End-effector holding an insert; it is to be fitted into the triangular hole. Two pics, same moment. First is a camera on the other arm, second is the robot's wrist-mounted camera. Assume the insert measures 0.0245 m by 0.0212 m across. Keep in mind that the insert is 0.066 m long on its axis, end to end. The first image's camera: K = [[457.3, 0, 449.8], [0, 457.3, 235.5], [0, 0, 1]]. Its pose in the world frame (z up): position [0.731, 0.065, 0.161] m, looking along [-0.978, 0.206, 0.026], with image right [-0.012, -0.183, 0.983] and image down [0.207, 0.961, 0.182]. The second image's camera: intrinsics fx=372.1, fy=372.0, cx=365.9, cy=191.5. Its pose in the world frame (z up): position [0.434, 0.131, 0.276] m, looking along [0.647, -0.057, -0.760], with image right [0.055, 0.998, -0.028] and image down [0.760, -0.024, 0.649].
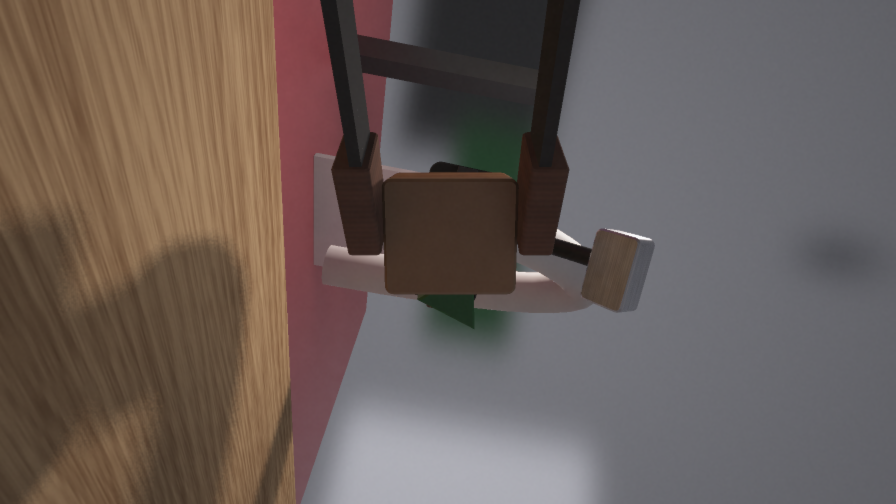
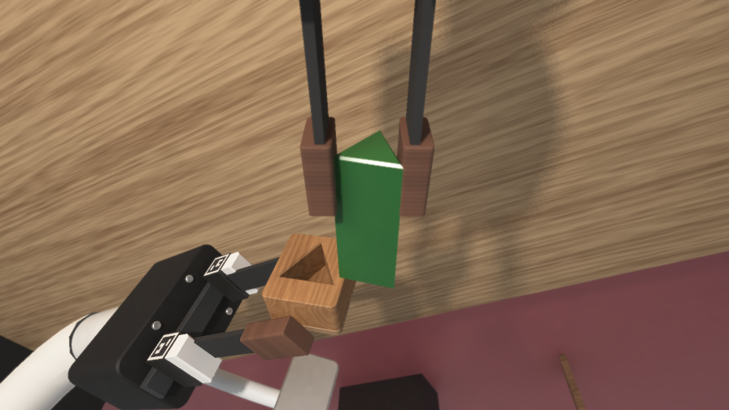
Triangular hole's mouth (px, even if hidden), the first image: [450, 223]
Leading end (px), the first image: [454, 299]
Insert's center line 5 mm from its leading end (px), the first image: [454, 295]
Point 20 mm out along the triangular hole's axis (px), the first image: [450, 214]
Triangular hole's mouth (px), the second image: [311, 266]
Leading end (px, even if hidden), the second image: [370, 271]
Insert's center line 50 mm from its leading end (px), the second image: [371, 185]
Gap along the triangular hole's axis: 4.7 mm
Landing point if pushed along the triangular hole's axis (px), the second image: [370, 277]
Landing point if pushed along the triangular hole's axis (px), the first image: [455, 303]
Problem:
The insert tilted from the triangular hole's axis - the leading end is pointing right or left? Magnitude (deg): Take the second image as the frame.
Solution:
Left, 3°
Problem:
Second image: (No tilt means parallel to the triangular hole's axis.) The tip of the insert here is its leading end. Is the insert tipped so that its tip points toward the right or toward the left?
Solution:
Its tip points toward the left.
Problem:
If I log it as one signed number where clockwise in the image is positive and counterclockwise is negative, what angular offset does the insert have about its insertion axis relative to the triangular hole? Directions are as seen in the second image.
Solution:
2°
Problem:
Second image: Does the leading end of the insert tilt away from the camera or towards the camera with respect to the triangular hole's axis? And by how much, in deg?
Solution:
Away, 1°
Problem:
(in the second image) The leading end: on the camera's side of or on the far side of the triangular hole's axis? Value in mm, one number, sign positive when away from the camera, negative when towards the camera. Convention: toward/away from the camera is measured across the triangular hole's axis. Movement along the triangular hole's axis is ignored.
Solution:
-12.7
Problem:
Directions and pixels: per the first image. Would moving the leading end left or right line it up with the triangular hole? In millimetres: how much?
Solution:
Left, 1.1 mm
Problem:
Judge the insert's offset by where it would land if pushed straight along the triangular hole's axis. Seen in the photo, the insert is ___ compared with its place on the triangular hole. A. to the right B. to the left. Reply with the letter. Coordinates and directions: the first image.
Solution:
A
